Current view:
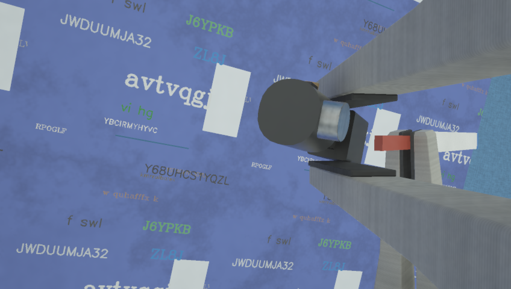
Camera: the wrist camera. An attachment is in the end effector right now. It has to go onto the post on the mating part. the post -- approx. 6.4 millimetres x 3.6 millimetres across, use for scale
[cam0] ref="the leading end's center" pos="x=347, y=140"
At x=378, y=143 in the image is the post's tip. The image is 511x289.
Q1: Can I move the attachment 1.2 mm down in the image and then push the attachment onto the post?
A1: No. Tilt the attachment's back end 7° down in the image and 16° away from the camera, pivoting on its leading end. Roll it 7° counterclockwise, as seen from its back end. Then make that move, and guide it straight on.
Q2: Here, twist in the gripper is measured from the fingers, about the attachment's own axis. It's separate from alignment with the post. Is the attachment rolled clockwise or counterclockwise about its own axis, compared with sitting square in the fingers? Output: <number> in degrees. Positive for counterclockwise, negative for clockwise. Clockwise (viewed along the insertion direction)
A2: -8
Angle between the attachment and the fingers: 39°
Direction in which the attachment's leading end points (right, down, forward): [0.47, 0.11, 0.88]
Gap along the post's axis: 25.1 mm
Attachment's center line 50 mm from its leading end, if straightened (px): x=250, y=142
